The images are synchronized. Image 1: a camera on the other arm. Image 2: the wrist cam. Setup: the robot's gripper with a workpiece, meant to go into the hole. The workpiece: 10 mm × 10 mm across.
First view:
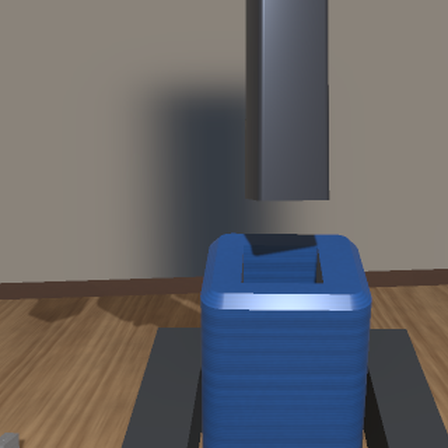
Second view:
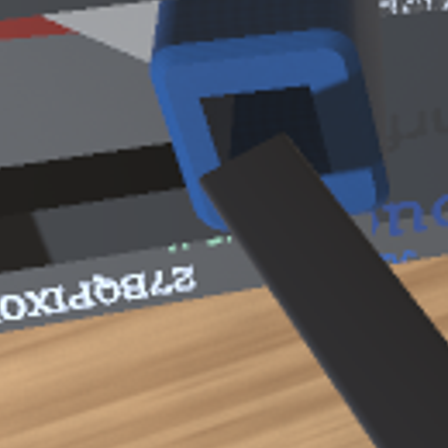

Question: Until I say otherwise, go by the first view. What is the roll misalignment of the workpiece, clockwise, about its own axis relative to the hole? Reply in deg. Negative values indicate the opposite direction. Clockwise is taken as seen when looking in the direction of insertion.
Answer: -12.8
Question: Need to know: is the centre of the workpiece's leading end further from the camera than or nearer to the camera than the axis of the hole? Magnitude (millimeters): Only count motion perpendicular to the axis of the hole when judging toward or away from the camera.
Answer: Nearer, 0.2 mm
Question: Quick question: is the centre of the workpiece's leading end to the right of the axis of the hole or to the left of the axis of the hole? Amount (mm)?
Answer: Right, 0.4 mm
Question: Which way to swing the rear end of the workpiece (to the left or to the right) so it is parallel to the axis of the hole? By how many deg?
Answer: Right, 1.4°
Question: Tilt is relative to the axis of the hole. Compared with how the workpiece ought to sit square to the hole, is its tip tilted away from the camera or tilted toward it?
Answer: Toward it
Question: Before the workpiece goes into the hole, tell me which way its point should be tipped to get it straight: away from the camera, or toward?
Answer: Away
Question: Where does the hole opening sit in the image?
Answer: [281, 263]
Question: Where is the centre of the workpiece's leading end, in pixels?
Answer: [285, 199]
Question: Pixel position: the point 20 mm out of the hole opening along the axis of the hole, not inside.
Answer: [284, 130]
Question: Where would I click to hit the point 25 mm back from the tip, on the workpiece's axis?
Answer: [285, 24]
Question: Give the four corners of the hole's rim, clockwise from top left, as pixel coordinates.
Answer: [243, 245], [317, 245], [323, 283], [241, 282]
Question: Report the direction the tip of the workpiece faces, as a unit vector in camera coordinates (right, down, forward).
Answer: [0.00, 1.00, -0.09]
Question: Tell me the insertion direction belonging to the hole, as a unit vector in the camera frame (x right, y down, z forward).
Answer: [-0.02, 0.97, 0.26]
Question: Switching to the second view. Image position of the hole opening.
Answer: [267, 137]
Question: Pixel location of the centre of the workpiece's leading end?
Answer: [263, 191]
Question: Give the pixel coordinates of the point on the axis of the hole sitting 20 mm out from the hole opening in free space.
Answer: [262, 243]
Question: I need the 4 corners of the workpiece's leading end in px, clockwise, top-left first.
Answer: [195, 178], [285, 130], [327, 204], [242, 251]
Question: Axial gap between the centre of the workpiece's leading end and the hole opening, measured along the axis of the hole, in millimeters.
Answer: 10.1 mm
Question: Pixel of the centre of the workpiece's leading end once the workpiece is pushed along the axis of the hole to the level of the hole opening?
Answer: [266, 140]
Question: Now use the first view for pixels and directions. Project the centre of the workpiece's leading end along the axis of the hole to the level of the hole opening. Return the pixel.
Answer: [284, 264]
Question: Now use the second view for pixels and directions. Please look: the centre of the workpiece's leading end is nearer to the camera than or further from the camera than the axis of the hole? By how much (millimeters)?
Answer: Further, 0.4 mm
